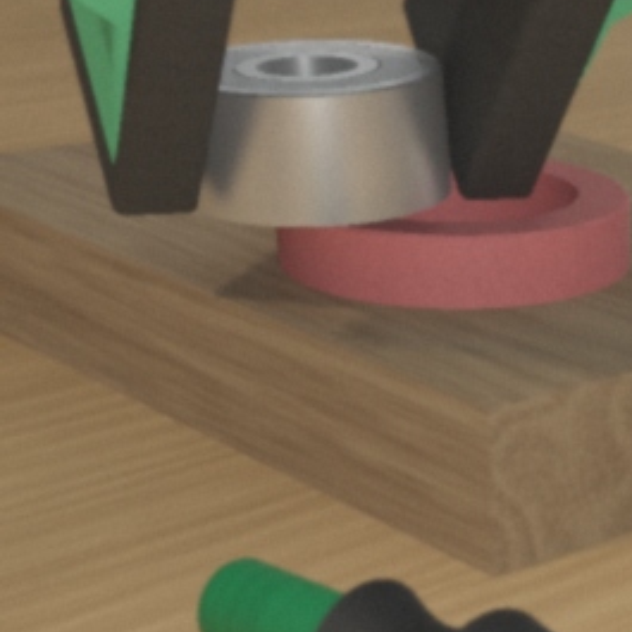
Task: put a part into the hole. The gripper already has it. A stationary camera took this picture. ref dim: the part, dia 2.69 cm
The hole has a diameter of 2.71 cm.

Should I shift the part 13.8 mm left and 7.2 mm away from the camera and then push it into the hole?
Not yet. That move goes the wrong way. Tilt the part's top 2° right, pivoting on its bottom. Shift the part 13.8 mm right and 7.2 mm away from the camera. Then slide it straight in.
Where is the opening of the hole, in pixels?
(454,190)
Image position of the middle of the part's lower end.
(322,191)
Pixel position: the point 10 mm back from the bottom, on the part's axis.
(310,92)
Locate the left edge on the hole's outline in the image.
(326,189)
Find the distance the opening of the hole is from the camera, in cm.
23.4 cm
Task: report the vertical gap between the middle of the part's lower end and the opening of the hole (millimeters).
1.6
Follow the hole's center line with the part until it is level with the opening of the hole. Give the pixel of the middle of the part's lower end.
(323,206)
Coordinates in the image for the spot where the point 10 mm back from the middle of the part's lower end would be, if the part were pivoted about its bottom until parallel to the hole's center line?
(314,91)
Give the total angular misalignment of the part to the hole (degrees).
2
